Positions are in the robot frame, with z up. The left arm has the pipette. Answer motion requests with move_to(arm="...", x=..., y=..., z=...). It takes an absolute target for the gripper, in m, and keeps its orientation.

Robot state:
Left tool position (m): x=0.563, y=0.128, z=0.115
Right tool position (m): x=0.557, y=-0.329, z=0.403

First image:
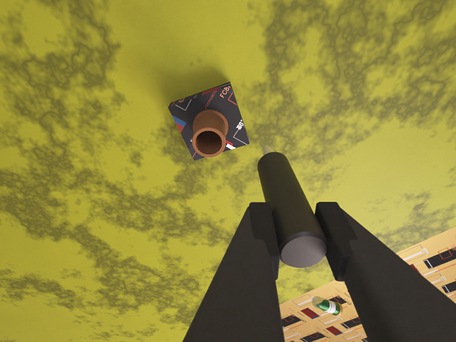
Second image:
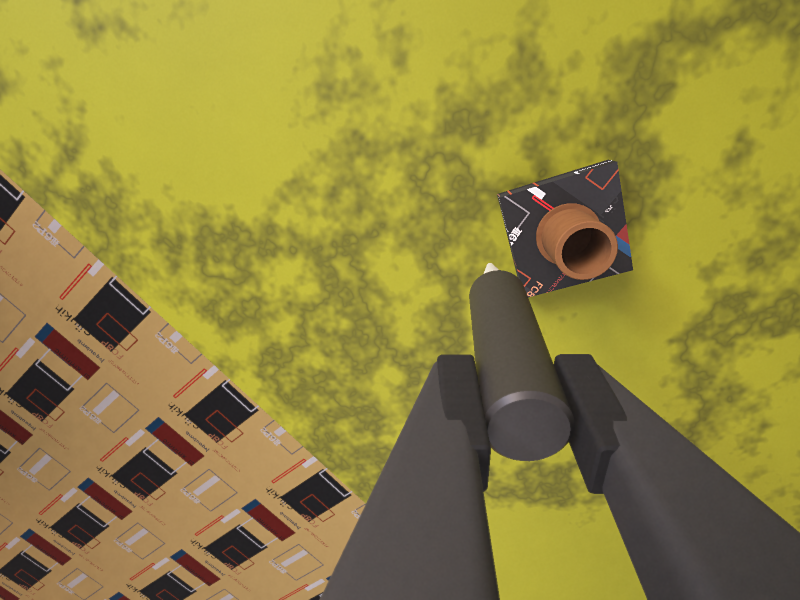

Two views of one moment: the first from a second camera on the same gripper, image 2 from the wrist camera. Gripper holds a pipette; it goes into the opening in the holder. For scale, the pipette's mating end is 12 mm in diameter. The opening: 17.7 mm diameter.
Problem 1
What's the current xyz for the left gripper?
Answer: x=0.563, y=0.128, z=0.115
